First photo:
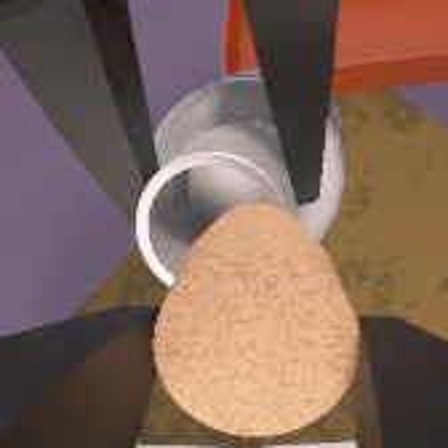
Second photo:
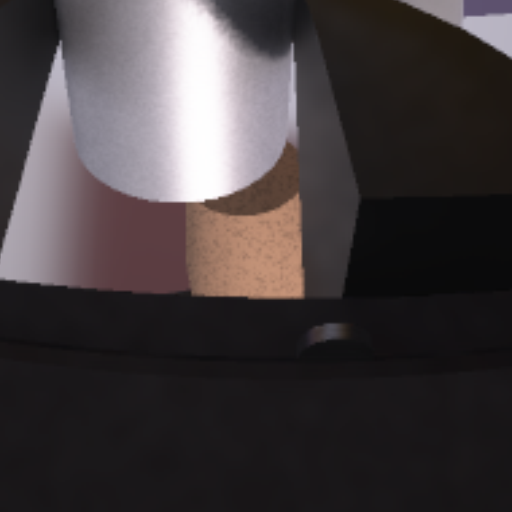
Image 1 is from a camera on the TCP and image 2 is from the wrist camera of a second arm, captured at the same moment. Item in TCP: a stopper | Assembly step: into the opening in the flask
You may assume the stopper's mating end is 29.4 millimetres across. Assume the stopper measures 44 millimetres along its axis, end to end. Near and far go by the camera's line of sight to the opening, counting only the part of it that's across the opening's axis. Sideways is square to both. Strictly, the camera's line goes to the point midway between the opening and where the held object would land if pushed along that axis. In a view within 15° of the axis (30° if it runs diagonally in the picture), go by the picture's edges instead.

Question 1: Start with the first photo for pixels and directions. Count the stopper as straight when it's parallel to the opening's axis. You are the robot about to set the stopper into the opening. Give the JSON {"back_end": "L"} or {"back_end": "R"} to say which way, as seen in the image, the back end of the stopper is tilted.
{"back_end": "R"}

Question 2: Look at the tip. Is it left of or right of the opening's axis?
Right

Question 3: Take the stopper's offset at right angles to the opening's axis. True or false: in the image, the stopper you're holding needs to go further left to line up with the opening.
True
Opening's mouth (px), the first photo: (211, 229)
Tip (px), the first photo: (256, 253)
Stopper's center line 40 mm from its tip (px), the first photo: (256, 338)
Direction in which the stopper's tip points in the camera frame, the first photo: [-0.11, -0.42, 0.90]
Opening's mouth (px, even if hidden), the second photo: (180, 129)
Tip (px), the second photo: (246, 172)
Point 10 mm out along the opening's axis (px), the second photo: (182, 172)
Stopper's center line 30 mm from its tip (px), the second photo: (258, 269)
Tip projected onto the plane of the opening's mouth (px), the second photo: (248, 117)
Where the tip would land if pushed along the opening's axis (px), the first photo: (263, 235)

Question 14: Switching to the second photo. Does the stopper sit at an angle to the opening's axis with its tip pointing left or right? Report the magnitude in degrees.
Left, 6 degrees

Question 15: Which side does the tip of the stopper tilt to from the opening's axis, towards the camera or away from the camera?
Towards

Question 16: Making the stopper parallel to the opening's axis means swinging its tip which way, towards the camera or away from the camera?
Away
